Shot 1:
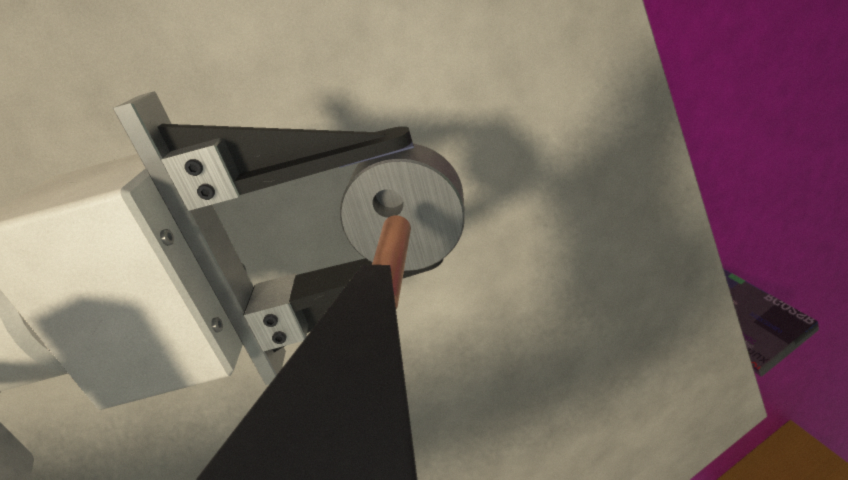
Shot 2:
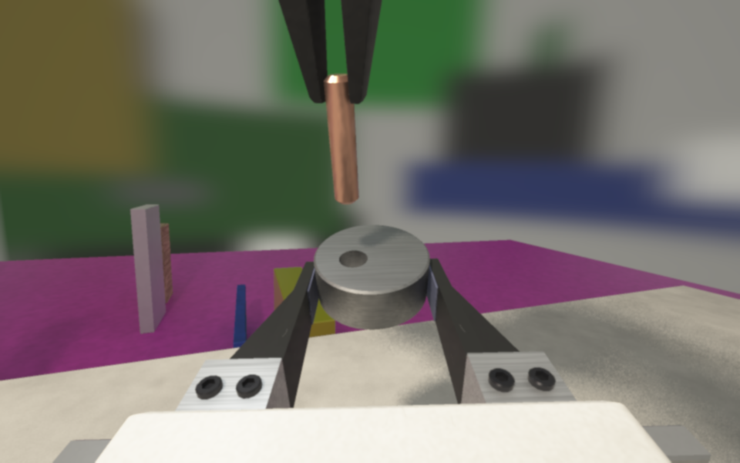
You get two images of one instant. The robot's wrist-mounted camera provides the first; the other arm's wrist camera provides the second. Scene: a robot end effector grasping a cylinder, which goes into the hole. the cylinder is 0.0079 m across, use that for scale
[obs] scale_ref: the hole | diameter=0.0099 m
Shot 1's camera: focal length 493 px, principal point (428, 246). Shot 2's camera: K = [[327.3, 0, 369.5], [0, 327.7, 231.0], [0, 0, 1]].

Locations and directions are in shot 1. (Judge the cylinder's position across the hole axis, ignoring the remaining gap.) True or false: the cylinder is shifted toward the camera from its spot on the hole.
True
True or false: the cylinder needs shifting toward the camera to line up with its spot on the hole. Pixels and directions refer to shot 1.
False
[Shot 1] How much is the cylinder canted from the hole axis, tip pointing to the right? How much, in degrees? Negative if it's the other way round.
1
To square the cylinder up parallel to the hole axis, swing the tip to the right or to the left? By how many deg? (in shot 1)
left, 1°
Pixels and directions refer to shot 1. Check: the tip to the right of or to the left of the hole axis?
right
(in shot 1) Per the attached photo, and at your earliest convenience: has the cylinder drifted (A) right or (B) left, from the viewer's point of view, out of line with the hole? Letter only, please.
A
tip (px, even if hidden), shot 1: (397, 225)
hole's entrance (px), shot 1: (387, 203)
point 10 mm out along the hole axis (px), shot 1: (384, 217)
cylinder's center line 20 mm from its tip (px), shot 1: (389, 263)
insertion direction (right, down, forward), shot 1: [0.04, -0.50, 0.87]
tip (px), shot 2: (347, 200)
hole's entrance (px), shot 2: (353, 258)
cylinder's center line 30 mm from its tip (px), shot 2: (340, 104)
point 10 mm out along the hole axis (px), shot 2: (351, 234)
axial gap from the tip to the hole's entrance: 20 mm
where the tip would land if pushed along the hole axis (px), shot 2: (350, 249)
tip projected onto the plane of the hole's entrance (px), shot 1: (403, 197)
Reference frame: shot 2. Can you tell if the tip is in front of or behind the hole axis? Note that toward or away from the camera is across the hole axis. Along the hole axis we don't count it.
behind
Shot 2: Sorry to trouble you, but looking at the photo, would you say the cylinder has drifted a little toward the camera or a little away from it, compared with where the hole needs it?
away
